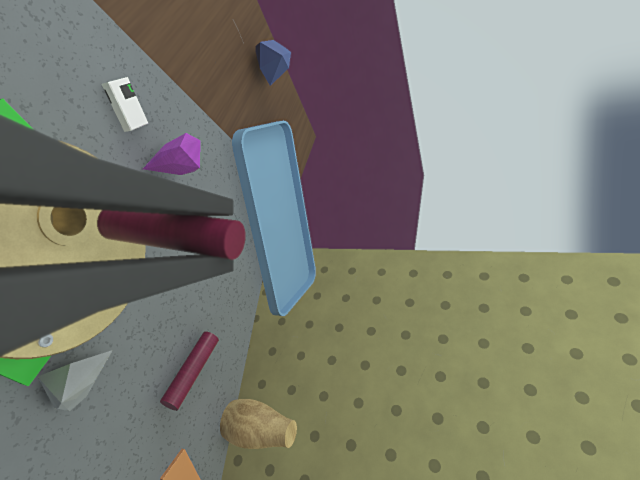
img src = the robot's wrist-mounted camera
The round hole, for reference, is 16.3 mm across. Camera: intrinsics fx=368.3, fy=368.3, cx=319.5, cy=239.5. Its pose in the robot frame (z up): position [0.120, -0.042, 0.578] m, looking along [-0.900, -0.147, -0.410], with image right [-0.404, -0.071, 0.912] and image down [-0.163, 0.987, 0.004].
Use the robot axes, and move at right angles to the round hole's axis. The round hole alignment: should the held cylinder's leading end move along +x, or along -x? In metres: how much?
-x, 0.0026 m
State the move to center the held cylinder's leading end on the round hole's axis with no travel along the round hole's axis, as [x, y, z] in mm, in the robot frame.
[-2.6, -2.9, 0.0]
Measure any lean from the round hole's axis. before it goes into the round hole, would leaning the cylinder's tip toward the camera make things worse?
yes
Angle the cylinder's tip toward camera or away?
away
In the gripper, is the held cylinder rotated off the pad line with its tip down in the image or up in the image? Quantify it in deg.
up, 7 degrees
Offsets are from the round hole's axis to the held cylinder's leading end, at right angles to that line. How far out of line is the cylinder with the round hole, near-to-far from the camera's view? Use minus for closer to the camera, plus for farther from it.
-3.2 mm
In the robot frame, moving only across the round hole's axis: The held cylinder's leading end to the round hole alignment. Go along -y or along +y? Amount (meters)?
-y, 0.0029 m
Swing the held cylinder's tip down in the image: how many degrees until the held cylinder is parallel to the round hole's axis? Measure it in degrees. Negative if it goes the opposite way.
7
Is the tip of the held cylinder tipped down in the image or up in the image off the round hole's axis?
up
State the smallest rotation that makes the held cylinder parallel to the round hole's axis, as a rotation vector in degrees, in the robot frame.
[6, 7, 0]
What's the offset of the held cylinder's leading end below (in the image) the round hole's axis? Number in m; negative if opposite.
0.0022
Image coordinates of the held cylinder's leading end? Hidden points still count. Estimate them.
[112, 222]
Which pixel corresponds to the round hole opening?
[69, 218]
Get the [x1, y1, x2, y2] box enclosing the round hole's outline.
[50, 200, 86, 235]
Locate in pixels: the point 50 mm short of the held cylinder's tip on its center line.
[215, 237]
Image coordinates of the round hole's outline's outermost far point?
[86, 217]
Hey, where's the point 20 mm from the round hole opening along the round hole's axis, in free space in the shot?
[98, 217]
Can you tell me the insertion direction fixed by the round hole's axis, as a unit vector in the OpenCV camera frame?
[-0.91, 0.00, 0.41]
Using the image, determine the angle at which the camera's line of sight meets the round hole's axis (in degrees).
32 degrees
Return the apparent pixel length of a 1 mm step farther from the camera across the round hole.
2.2
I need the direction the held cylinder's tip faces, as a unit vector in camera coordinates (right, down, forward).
[-0.94, -0.13, 0.31]
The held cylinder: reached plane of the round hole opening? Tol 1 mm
no
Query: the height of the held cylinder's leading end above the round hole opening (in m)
0.0333 m
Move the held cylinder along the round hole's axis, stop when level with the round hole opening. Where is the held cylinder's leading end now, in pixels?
[62, 223]
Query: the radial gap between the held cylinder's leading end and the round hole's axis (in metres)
0.0039 m
